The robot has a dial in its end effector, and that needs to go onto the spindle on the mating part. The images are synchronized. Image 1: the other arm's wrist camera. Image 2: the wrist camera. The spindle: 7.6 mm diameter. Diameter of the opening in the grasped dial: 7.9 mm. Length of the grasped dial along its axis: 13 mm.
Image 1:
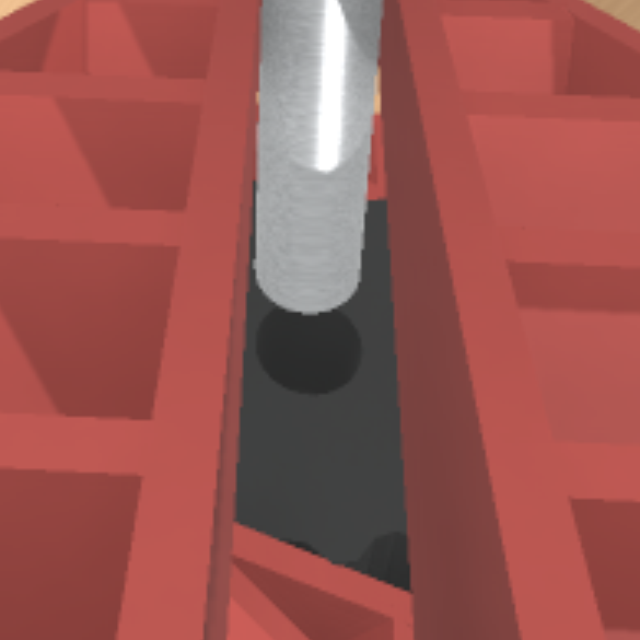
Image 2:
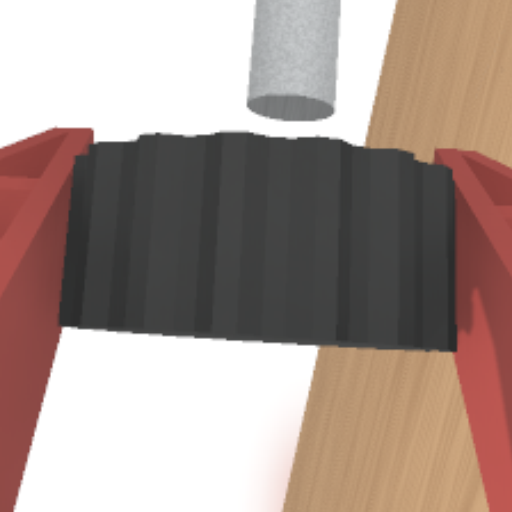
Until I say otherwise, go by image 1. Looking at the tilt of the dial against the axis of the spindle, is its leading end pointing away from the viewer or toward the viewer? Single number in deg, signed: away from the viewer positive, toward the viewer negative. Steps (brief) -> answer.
Leading end at (308, 345)
10 mm back along its center line: (296, 423)
If it were straight, that would be at (304, 428)
The difference has a component of 3.7 px away from the viewer
At about 11.76 px/mm, that's 3.7 / 11.76 = 0.3 mm
Its back end leans asin(0.3 / 10) = 2° that way, so its leading end points toward the viewer
Answer: -2

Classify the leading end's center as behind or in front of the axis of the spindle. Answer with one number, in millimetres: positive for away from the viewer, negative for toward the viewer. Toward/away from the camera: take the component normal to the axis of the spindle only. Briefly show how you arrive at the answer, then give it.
Image 1: leading end at (308, 345), spindle at (307, 269)
Image 2: leading end at (262, 173), spindle at (290, 108)
Let g be the gap along the axis, d the offset away from image 1's camera, and s the offset to the right in image 1
s ≈ 0.4 mm
In image 1 it looks 5.3 mm out along the axis: 0.63 g - 0.77 d = 5.3
In image 2 it looks 5.6 mm out along the axis: 0.95 g - 0.3 s = 5.6
Solving: g = 6.0 mm, d = -2.0 mm
Answer: -2.0

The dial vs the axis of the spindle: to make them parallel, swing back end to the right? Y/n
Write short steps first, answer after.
Leading end at (308, 345)
10 mm back along its center line: (296, 423)
If it were straight, that would be at (304, 428)
The difference has a component of 8.0 px to the left
At about 13.0 px/mm, that's 8.0 / 13.0 = 0.6 mm
Its back end leans asin(0.6 / 10) = 3° that way, so its leading end points to the right
Answer: Yes

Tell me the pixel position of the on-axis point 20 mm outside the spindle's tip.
(298, 435)

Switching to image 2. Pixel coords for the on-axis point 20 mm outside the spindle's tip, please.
(273, 348)

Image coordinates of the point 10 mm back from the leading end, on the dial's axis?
(256, 295)

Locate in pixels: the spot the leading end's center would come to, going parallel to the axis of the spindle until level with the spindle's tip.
(267, 105)

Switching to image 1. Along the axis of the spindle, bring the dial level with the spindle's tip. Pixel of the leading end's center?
(311, 292)

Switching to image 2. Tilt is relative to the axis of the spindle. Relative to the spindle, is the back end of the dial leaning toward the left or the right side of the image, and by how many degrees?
Toward the right side, 2 degrees

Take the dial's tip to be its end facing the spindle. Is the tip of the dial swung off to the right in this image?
No.
